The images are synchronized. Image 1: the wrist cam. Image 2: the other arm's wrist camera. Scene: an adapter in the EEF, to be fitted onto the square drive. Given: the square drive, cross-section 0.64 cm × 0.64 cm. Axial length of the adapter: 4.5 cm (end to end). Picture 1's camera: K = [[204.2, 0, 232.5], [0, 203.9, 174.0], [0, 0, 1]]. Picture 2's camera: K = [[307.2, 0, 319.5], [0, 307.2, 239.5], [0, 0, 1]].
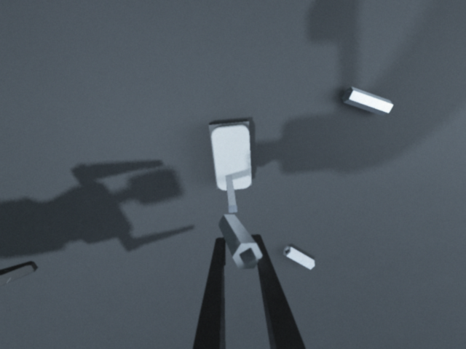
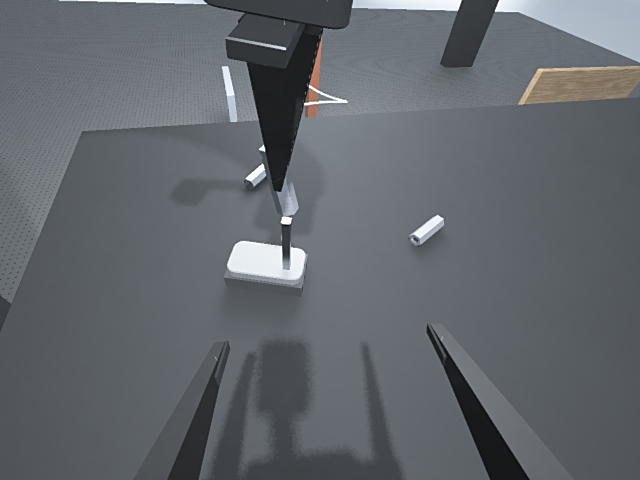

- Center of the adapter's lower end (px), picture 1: x=228, y=223
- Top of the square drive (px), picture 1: x=232, y=208
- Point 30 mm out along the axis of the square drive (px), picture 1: x=236, y=235
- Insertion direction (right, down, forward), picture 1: [-0.07, -0.40, 0.91]
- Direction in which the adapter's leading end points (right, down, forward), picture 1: [-0.23, -0.12, 0.97]
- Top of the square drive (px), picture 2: x=286, y=220
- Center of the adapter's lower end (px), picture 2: x=288, y=211
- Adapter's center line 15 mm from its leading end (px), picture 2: x=282, y=191
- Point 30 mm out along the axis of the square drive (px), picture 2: x=286, y=188
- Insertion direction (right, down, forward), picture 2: [-0.08, 0.66, 0.75]
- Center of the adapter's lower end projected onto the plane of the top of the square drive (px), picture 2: x=288, y=225
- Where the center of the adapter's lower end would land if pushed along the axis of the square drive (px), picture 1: x=227, y=211
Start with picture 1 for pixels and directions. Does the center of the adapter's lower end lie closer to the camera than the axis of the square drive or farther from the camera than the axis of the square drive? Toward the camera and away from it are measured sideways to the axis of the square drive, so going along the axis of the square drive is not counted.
Farther
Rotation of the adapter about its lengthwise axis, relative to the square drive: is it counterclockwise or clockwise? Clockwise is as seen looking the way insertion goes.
Counterclockwise
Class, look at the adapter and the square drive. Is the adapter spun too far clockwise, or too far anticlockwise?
anticlockwise
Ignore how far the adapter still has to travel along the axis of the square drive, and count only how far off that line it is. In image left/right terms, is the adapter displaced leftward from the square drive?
Yes
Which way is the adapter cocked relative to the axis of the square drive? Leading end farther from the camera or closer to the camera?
Farther
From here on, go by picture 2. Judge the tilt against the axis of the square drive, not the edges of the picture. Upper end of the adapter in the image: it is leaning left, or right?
left
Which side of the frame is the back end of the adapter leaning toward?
Left
